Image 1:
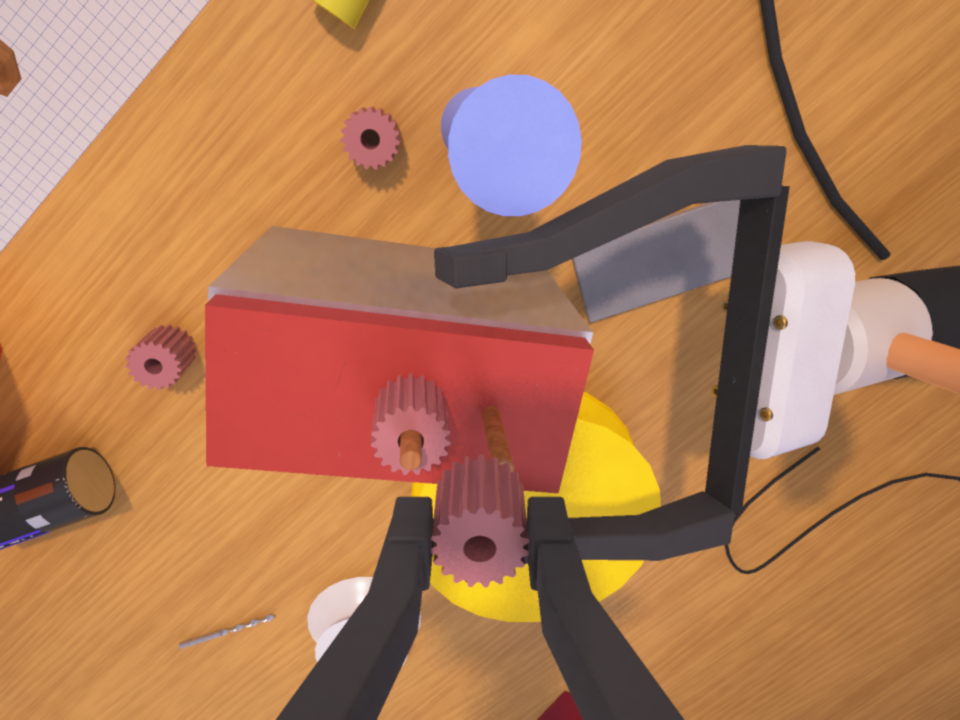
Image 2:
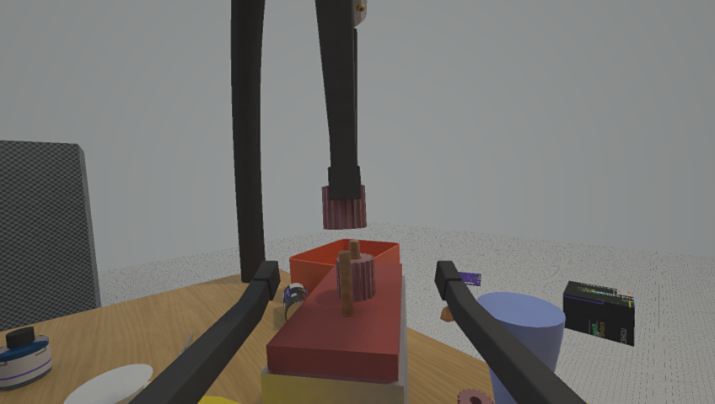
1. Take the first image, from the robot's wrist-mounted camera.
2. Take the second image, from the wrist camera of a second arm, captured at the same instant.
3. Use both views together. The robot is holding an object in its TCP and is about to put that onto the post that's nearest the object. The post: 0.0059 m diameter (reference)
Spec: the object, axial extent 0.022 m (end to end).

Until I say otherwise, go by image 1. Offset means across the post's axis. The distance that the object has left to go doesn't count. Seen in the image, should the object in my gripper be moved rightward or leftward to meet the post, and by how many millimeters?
Rightward, 7.4 mm
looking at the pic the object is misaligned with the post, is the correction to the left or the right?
to the right
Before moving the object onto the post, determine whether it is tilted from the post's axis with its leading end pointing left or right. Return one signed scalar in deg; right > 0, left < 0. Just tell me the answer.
5.5
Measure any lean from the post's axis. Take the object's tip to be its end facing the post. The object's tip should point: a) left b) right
a
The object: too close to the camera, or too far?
Too close
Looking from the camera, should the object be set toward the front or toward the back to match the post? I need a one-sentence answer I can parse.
It should be set toward the back.
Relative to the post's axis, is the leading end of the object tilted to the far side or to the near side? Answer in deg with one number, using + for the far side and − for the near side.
1.1
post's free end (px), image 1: (503, 469)
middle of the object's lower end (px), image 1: (479, 492)
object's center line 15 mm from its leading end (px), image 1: (479, 529)
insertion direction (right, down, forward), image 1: [-0.10, -0.39, 0.91]
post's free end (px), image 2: (344, 251)
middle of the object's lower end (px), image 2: (345, 228)
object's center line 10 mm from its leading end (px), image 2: (344, 208)
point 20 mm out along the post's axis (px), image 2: (342, 211)
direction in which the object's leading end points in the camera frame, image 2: [0.04, 1.00, -0.03]
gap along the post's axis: 10.3 mm
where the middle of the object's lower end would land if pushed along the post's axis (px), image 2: (346, 247)
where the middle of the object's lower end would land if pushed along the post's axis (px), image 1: (476, 469)
